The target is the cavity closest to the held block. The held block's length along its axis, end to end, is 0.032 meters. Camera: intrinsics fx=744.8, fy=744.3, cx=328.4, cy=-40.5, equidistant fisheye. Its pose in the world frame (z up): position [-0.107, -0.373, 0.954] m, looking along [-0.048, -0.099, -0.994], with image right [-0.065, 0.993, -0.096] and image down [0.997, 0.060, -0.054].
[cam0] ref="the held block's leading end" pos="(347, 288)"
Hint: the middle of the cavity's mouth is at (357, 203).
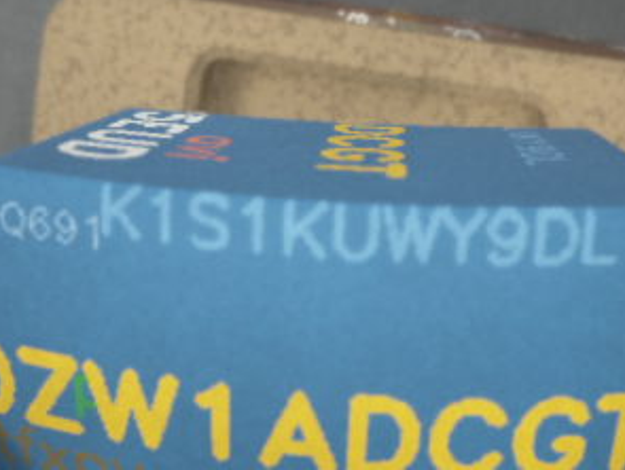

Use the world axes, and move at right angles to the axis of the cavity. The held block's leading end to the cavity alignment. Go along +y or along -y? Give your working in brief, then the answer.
Move right ≈ -1.0 mm, along [0.12, 0.99, 0.00]
Move to the far side ≈ 0.6 mm, along [0.99, -0.12, 0.00]
y: -1.0 × 0.99 + 0.6 × -0.12 = -1.1 mm
=> -y

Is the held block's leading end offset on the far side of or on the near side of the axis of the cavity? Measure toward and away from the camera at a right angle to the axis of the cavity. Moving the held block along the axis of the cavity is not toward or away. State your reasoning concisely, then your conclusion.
Leading end at (347, 288), cavity at (357, 203)
Gap along the axis ≈ 36.8 mm
Pushed straight in, it lands at (364, 201)
Its miss has a component of 3.9 px to the near side
Scale that way ≈ 6.05 px/mm
Offset = 3.9 / 6.05 = 0.6 mm
=> near side

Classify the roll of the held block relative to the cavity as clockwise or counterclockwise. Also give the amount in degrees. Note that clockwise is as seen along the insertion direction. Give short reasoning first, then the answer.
Across its leading end, its midline runs from (115, 263) to (588, 291)
Matched to the cavity, that would run from (116, 240) to (584, 315)
So it's rolled about 6° counterclockwise
=> counterclockwise, 6 degrees

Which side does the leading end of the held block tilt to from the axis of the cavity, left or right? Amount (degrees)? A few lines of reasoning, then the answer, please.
Leading end at (347, 288)
30 mm back along its center line: (317, 436)
If it were straight, that would be at (317, 436)
The difference has a component of 0.0 px right
At about 13.94 px/mm, that's 0.0 / 13.94 = 0.0 mm
Its tail end leans asin(0.0 / 30) = 0° that way
=> 0 degrees

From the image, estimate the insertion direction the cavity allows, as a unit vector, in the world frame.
[0.00, 0.00, -1.00]

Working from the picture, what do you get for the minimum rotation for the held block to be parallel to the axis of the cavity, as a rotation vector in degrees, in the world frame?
[0, 0, 0]

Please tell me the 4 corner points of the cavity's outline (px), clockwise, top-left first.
(201, 54), (553, 107), (507, 335), (173, 280)

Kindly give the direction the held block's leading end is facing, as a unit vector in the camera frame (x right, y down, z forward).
[0.10, 0.05, 0.99]
